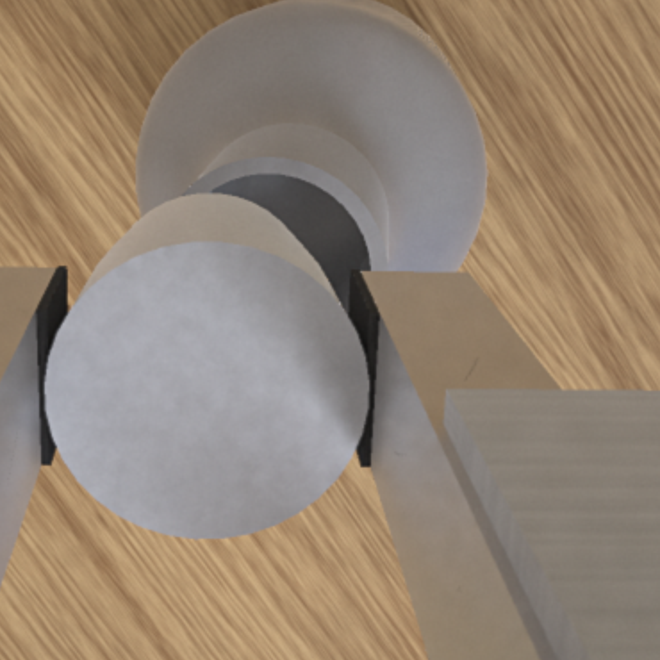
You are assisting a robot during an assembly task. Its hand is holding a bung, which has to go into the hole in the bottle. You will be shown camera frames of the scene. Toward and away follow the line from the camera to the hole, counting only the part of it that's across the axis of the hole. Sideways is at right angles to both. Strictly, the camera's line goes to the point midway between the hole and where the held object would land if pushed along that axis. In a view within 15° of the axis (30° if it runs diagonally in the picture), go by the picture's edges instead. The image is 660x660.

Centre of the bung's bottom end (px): (209, 290)
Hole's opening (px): (270, 271)
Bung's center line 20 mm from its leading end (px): (208, 346)
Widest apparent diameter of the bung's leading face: 201 px
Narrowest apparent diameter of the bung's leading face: 189 px
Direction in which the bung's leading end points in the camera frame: [-0.02, -0.25, 0.97]
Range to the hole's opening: 16.2 cm
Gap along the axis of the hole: 25.3 mm
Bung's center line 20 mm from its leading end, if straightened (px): (179, 343)
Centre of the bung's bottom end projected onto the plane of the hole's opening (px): (236, 241)
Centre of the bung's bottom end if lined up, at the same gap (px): (248, 325)

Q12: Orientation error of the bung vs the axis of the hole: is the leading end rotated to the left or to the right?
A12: Left

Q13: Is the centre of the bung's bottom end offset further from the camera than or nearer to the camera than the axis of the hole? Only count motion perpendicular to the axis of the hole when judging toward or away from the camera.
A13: Nearer

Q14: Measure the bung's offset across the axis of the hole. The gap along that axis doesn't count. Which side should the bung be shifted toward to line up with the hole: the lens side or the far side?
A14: the far side
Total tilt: 10 degrees
